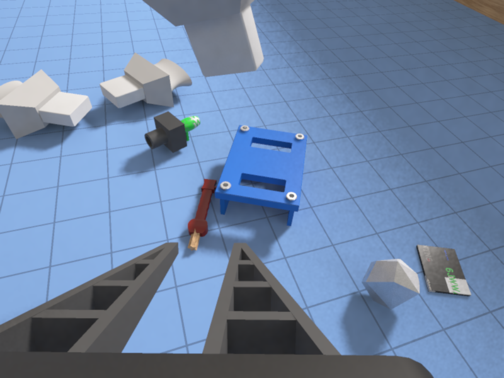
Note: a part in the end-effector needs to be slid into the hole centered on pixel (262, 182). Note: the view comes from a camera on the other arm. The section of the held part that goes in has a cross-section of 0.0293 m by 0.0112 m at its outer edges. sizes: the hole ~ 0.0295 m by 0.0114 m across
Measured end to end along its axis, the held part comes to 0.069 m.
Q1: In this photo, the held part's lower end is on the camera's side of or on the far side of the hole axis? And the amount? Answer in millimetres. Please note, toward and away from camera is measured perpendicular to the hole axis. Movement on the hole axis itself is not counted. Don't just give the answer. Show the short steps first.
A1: Tip at (233, 69), hole at (262, 182)
Gap along the axis ≈ 72.5 mm
Pushed straight in, it lands at (233, 177)
Its miss has a component of 3.9 px away from the camera
Scale that way ≈ 1.1 px/mm
Offset = 3.9 / 1.1 = 3.5 mm
Final answer: far side, 3.5 mm
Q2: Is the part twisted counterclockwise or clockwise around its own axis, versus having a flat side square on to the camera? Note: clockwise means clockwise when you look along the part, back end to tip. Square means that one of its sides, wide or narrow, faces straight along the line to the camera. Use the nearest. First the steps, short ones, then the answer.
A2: Across its tip, its midline runs from (209, 72) to (259, 65)
Square to the camera, that would run from (206, 78) to (261, 60)
So it's rolled about 30° clockwise
Final answer: clockwise
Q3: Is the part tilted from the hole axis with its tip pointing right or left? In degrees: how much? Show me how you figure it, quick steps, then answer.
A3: Tip at (233, 69)
20 mm back along its center line: (219, 25)
If it were straight, that would be at (233, 25)
The difference has a component of 14.5 px left
At about 2.28 px/mm, that's 14.5 / 2.28 = 6.4 mm
Its back end leans asin(6.4 / 20) = 19° that way, so its tip points right
Final answer: right, 19°
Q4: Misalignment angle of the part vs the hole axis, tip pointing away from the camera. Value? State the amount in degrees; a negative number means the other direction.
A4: -6
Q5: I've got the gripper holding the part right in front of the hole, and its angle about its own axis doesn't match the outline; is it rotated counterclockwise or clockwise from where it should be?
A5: It's rotated 10° clockwise from where it should be.
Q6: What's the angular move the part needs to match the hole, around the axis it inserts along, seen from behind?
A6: 10 degrees counterclockwise
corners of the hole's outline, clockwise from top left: (241, 172), (286, 179), (284, 192), (238, 184)
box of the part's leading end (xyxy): [204, 61, 263, 77]
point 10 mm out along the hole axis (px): (263, 171)
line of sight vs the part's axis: 72°
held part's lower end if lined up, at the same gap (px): (272, 75)
